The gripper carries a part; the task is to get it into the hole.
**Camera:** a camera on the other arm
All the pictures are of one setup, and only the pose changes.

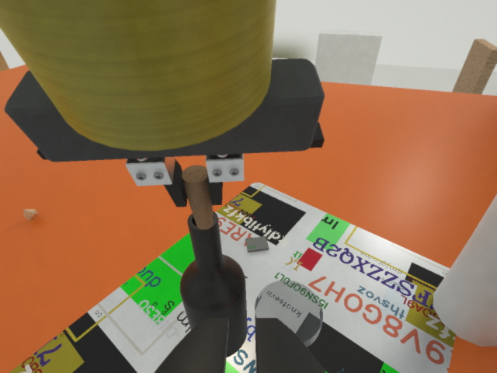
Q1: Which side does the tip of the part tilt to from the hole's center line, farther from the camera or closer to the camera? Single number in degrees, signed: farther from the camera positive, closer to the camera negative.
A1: 7.0

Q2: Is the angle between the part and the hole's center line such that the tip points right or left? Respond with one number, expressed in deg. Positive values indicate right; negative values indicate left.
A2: 1.3

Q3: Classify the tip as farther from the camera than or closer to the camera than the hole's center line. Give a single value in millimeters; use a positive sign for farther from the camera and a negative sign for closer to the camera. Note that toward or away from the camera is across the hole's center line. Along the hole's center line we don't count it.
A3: -5.0

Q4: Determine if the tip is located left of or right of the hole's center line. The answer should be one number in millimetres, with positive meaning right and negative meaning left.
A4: 1.0

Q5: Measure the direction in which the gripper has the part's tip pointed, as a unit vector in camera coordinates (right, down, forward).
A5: [0.01, 0.71, 0.70]

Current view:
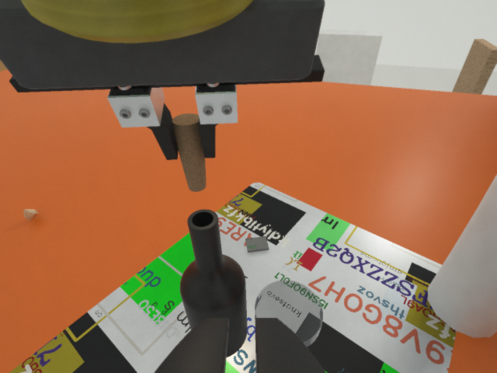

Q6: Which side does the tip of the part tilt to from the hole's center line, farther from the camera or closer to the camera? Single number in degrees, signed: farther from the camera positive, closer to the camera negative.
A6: 0.0

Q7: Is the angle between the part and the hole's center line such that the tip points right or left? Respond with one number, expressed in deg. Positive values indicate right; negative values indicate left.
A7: 0.0

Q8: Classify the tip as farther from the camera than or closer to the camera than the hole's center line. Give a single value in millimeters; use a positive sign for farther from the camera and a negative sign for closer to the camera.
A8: 0.0

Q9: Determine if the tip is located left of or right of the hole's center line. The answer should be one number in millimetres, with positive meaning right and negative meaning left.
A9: 0.0

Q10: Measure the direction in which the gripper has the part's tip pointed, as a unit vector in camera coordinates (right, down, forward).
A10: [0.02, 0.79, 0.61]

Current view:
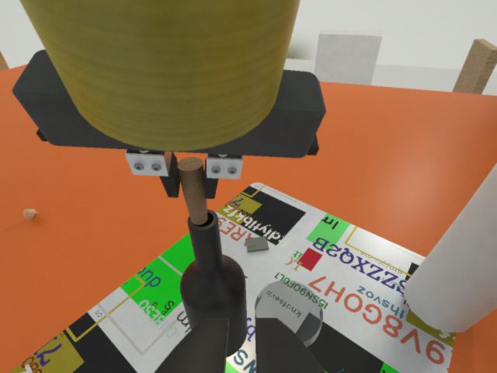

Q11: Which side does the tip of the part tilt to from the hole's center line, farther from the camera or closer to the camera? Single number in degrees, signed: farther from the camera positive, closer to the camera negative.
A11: 0.0

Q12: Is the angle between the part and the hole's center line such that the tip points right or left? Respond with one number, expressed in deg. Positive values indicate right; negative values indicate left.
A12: 0.0

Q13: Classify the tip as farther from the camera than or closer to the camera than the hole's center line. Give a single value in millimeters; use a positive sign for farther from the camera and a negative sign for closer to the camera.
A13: -0.8

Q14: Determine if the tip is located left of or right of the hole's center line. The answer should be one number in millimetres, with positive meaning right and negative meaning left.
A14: -2.1

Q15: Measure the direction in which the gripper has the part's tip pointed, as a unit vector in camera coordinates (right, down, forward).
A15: [0.02, 0.79, 0.61]

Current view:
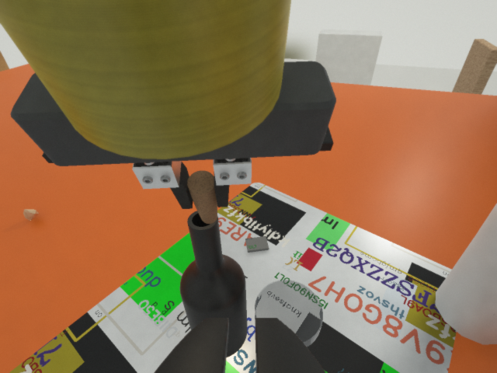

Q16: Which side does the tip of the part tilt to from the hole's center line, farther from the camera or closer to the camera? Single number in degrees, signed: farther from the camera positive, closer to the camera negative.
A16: 21.7

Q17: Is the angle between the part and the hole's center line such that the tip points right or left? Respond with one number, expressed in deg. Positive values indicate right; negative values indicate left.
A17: 2.6

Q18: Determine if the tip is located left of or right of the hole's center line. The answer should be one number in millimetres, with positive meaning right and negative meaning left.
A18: 4.6

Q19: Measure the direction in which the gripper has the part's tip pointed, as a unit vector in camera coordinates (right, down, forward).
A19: [-0.02, 0.51, 0.86]

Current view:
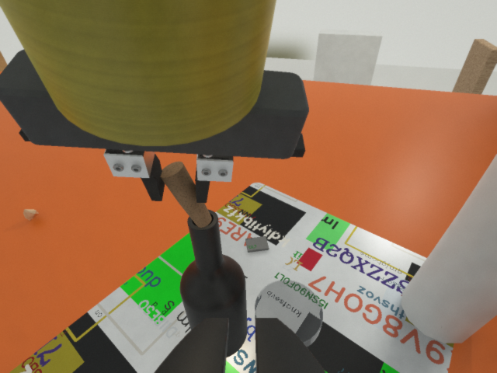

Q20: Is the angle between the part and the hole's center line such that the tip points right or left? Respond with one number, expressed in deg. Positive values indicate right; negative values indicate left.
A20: 18.1

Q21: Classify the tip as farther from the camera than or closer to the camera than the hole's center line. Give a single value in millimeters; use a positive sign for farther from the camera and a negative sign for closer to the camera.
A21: -4.2

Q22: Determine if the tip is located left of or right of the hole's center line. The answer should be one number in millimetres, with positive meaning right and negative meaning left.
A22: 0.7

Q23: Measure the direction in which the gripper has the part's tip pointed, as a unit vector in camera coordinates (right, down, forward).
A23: [0.33, 0.74, 0.58]

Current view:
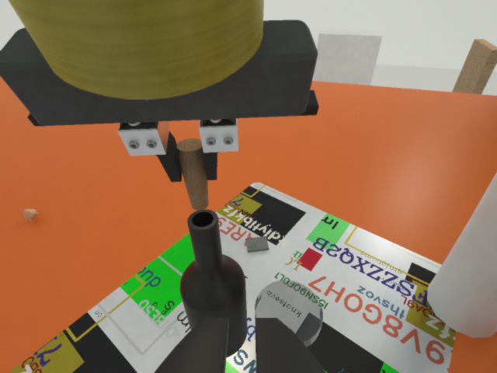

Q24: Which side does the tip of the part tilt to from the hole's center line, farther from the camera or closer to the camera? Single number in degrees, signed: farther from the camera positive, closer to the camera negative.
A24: 0.0

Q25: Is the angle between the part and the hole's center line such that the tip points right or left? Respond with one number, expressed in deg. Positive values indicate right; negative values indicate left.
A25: 0.1

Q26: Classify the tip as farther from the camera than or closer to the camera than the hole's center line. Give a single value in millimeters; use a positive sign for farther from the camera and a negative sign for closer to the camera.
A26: 0.1

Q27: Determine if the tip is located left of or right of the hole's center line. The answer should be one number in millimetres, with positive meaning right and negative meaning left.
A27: -0.2

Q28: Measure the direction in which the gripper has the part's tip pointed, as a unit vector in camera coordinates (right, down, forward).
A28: [0.02, 0.79, 0.61]

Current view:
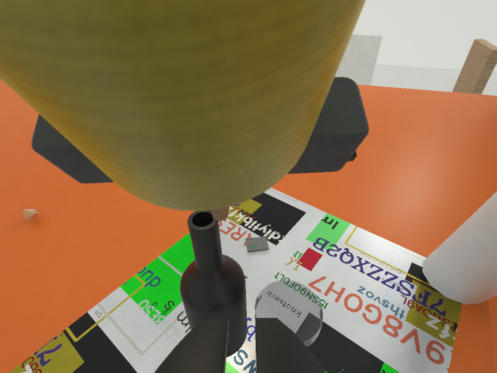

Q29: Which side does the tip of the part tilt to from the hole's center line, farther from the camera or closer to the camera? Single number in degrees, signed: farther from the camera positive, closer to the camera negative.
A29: 16.7

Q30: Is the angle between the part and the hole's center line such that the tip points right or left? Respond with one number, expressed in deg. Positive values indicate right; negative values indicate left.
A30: -1.6

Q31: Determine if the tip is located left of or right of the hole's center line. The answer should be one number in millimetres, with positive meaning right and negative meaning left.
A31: 12.0

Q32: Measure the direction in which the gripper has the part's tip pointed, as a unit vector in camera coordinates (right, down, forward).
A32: [-0.07, 0.59, 0.80]

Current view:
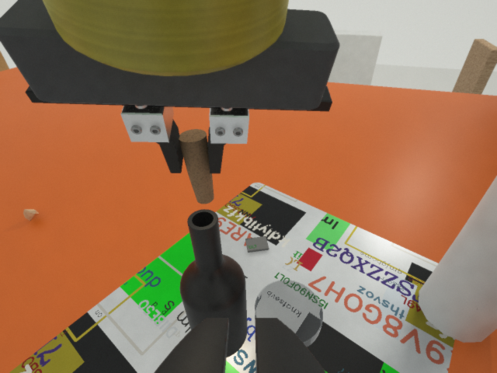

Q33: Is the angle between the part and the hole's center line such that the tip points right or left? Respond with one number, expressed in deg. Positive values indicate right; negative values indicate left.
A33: 2.7

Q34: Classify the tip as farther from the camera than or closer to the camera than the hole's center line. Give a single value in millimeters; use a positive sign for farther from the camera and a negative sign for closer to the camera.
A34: -2.5

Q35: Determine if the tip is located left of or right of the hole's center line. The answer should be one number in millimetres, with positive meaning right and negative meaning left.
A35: 3.7

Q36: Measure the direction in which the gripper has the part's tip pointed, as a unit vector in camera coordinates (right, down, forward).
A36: [0.06, 0.79, 0.61]
